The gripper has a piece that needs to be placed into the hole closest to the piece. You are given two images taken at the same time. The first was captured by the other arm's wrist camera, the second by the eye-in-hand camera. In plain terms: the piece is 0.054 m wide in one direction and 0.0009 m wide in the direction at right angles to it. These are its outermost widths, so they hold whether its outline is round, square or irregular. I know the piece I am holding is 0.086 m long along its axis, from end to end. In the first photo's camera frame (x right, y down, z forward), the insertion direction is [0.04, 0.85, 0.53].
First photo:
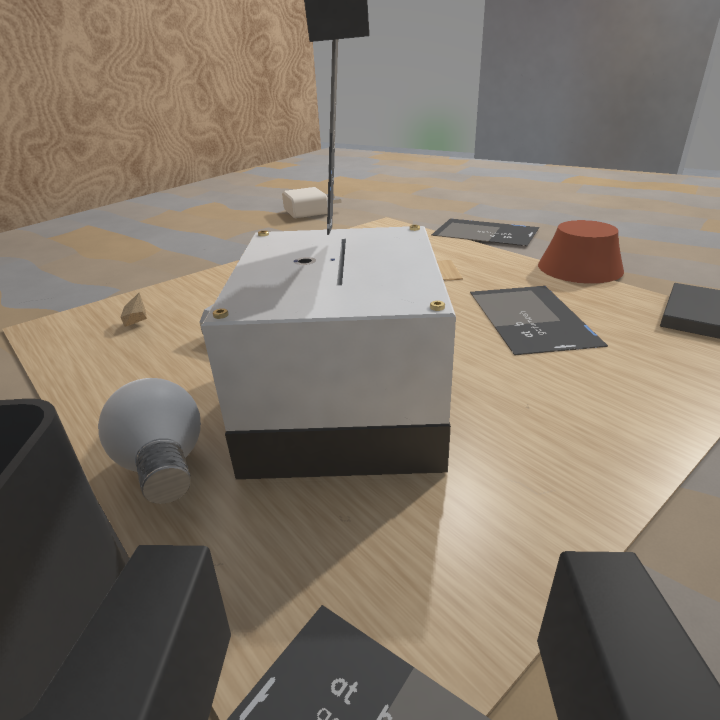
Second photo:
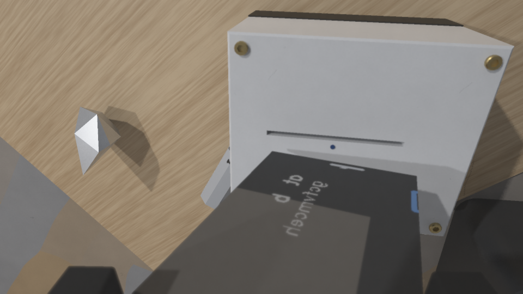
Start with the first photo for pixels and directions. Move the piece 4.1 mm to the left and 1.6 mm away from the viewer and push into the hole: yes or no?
No. That move goes the wrong way. Tilt the piece's back end 6 degrees to the left and 14 degrees toward the viewer, pivoting on its tip. Shift the piece 4.1 mm to the right and 1.6 mm away from the viewer. Then guide it straight in.
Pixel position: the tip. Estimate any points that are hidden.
(329, 230)
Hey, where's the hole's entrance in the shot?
(341, 259)
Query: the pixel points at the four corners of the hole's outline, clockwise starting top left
(341, 239), (346, 238), (342, 285), (336, 285)
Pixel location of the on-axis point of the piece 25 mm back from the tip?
(331, 164)
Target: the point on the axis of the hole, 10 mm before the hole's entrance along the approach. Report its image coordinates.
(340, 236)
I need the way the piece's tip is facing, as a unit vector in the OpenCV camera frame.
[-0.05, 0.95, 0.30]
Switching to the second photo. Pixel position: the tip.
(339, 163)
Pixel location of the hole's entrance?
(333, 138)
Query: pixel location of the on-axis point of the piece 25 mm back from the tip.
(325, 194)
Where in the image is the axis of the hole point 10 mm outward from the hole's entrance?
(335, 149)
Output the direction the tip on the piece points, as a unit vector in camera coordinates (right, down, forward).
[0.38, -0.34, 0.86]
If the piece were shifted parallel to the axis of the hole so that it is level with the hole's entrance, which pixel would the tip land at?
(337, 147)
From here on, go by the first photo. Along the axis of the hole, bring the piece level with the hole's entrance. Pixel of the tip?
(332, 261)
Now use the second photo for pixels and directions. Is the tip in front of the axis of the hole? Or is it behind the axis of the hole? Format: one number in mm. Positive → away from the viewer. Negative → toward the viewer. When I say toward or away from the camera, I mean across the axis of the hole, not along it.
4.3
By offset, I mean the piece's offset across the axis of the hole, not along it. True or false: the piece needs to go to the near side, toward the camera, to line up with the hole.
True
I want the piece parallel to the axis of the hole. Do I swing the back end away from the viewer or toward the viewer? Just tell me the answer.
away
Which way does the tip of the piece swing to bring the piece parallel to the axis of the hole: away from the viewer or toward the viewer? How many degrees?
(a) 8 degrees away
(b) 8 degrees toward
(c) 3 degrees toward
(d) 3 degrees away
b
